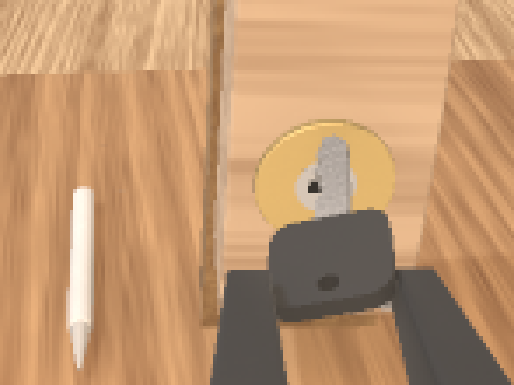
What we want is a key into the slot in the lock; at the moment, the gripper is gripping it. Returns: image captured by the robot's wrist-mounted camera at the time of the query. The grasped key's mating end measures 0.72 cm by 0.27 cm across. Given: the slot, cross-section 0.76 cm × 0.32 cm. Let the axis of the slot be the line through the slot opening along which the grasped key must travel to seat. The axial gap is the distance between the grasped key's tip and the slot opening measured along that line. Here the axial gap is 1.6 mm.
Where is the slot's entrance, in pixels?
(326, 186)

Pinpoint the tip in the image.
(330, 141)

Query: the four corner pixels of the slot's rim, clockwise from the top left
(309, 179), (344, 179), (342, 192), (307, 192)

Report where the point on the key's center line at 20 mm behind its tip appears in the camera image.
(331, 202)

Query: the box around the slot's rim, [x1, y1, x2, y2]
[307, 179, 344, 192]

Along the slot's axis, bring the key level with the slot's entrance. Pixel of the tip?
(329, 137)

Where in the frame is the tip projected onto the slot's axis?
(327, 190)

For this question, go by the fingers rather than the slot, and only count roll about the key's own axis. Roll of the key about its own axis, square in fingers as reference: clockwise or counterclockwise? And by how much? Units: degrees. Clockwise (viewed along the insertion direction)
Hard to tell from this view: probably between 11 degrees counterclockwise and 41 degrees counterclockwise. A closer look or another angle would help.

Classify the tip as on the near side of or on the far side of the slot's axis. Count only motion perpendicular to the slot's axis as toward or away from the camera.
near side

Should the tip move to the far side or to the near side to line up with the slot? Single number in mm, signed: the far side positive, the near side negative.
11.5

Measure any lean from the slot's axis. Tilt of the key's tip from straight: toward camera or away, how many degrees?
Toward, 3°

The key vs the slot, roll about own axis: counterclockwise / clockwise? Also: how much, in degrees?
Can't tell exactly from this view: probably between 12 degrees counterclockwise and 42 degrees counterclockwise. A closer look or another angle would help.

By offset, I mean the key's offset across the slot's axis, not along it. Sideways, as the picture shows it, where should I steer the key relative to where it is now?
Further left

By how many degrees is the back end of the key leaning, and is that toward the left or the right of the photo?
9°, toward the left.

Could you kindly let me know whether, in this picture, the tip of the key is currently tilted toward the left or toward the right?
The tip is tilted toward the right.
